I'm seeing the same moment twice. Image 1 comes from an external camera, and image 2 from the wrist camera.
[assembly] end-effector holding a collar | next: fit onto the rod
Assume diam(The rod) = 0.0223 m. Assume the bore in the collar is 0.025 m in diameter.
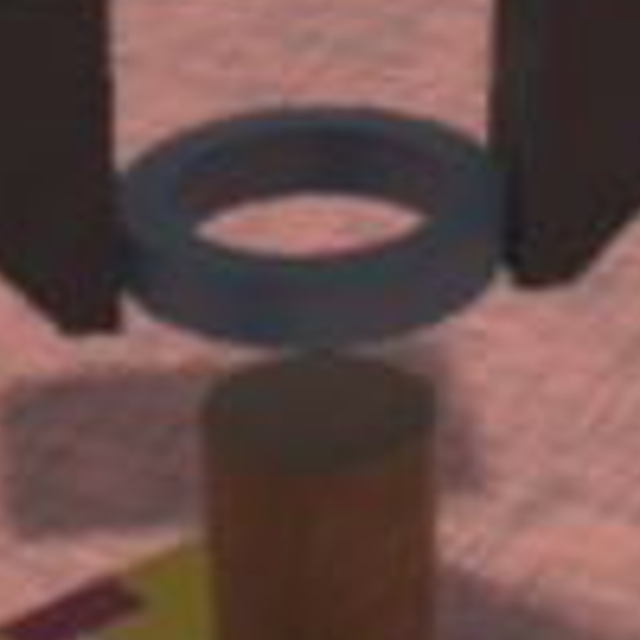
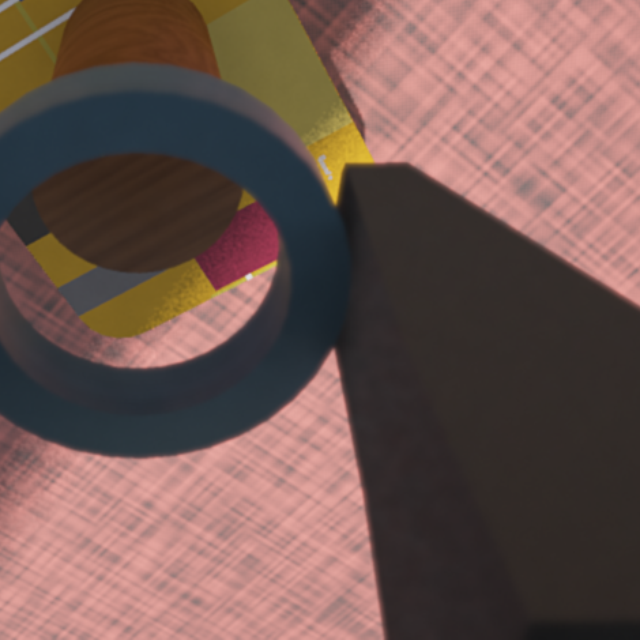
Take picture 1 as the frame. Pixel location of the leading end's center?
[310, 258]
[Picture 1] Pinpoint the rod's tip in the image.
[317, 410]
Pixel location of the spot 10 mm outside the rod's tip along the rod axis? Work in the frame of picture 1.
[313, 316]
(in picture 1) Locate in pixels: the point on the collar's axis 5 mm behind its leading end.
[309, 208]
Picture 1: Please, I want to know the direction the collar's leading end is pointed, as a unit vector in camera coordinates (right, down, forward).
[0.07, 0.81, 0.58]
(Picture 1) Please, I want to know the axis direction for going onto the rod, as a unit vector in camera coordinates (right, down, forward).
[0.07, 0.81, 0.58]
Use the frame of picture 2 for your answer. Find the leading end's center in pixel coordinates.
[137, 252]
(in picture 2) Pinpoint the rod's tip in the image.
[137, 180]
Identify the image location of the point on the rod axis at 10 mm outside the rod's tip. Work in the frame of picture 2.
[138, 223]
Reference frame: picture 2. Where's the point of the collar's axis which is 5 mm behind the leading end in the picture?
[138, 280]
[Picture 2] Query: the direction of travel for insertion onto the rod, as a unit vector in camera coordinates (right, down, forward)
[0.00, -0.46, 0.89]
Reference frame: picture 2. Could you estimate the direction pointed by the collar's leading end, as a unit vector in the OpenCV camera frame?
[0.00, -0.46, 0.89]
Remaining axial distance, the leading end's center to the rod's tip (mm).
16 mm
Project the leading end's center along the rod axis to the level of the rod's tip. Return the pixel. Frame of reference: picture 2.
[137, 179]
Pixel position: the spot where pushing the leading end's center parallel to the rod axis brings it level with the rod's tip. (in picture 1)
[316, 410]
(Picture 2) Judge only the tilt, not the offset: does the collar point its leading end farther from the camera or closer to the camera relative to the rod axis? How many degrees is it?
0 degrees
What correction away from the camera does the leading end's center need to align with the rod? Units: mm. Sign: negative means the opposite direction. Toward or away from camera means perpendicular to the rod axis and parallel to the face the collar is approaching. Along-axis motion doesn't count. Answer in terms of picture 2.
0
